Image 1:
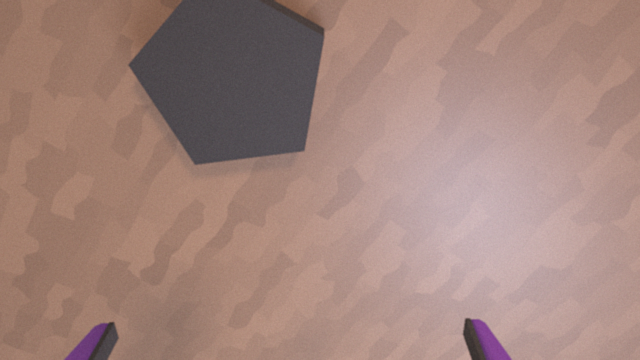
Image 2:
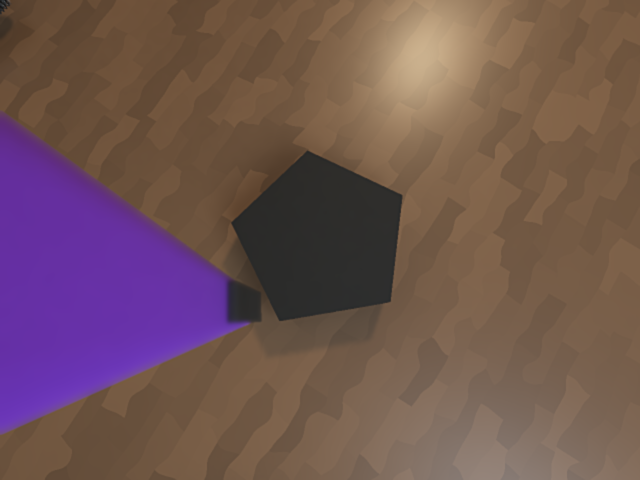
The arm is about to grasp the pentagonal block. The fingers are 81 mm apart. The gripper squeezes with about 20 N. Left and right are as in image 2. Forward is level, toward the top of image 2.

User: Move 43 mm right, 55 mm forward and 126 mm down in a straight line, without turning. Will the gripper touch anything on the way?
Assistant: Yes.
